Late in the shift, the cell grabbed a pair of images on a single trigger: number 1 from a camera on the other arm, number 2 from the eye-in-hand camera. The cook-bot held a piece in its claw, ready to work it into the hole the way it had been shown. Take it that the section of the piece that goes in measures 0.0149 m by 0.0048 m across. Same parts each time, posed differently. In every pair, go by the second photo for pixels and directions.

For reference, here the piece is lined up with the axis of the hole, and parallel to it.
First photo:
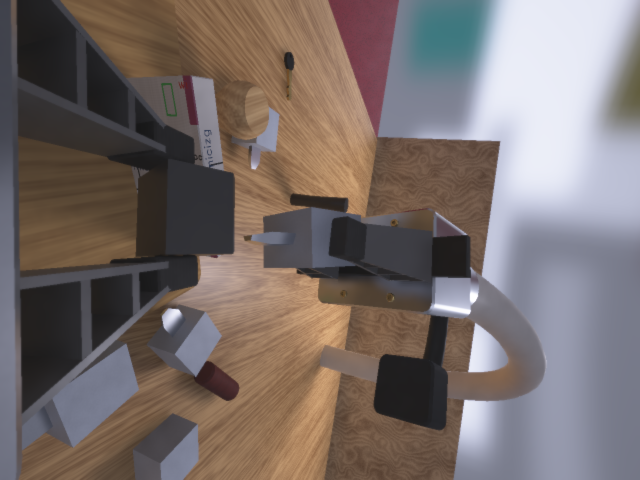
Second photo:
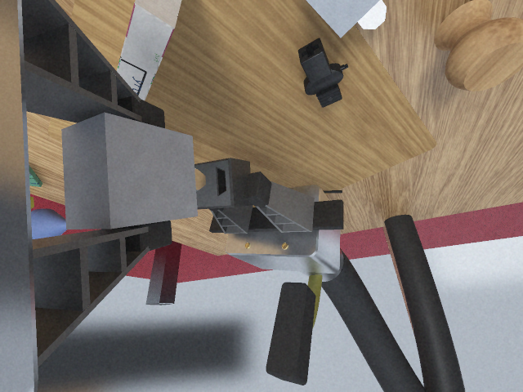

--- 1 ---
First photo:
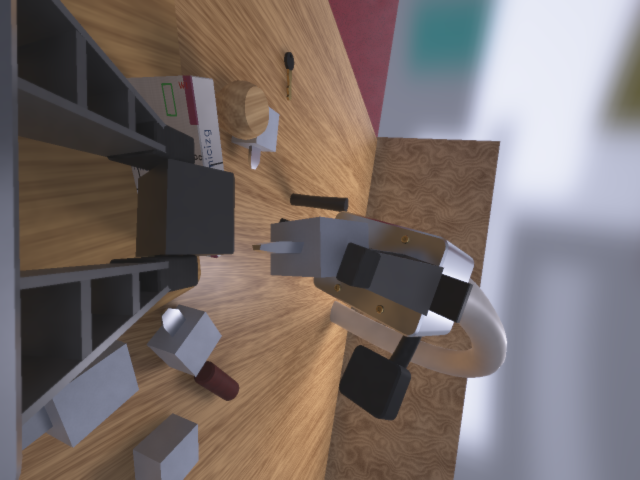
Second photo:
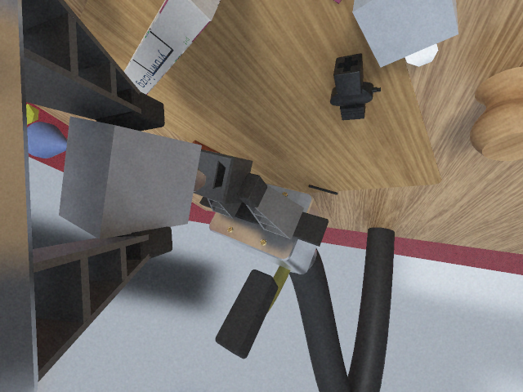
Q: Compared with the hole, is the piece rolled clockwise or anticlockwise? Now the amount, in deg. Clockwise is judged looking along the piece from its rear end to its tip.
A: Anticlockwise, 1 degree
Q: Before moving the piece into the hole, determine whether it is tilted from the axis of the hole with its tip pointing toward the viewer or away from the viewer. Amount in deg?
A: 0 degrees
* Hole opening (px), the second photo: (219, 175)
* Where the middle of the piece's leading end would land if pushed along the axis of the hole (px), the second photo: (223, 181)
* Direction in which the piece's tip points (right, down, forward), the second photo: [0.46, -0.01, 0.89]

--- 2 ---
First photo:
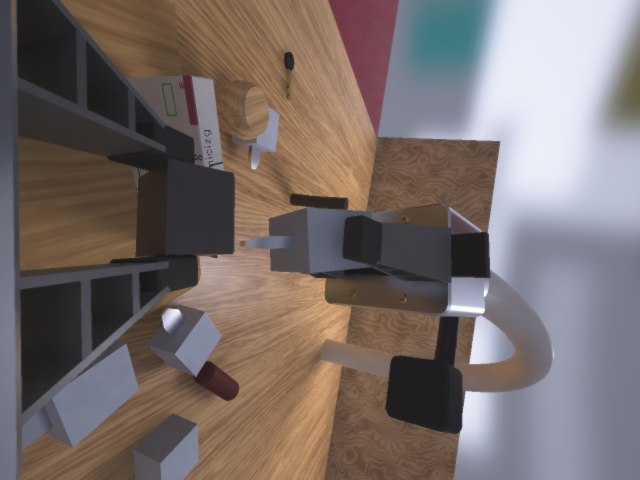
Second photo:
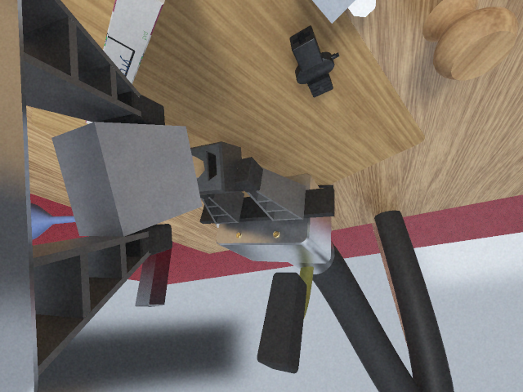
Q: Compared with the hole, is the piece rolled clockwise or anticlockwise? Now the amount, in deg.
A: 0 degrees
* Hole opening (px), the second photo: (211, 165)
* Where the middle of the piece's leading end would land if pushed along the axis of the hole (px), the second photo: (215, 167)
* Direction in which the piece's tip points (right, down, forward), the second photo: [0.44, -0.20, 0.88]

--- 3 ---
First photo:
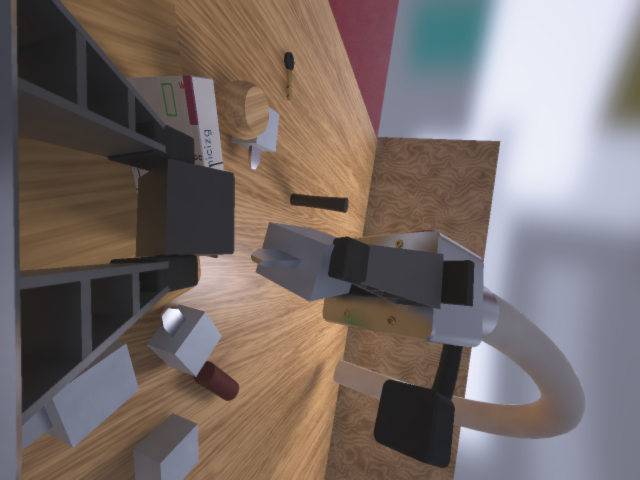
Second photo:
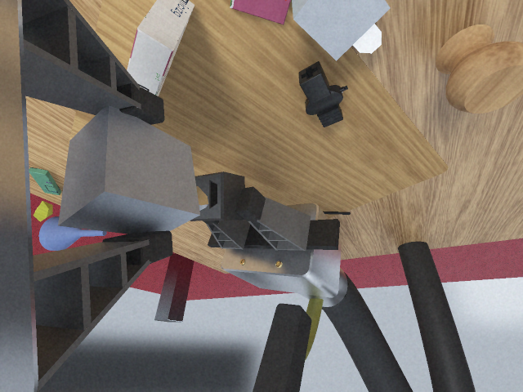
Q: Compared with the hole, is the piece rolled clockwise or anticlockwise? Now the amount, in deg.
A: Anticlockwise, 21 degrees
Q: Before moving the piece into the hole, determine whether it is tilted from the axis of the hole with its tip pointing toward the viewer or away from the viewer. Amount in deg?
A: Toward, 1 degree
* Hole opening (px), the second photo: (213, 194)
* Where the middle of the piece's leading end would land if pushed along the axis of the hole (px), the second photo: (225, 202)
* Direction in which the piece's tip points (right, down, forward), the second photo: [0.51, 0.26, 0.82]
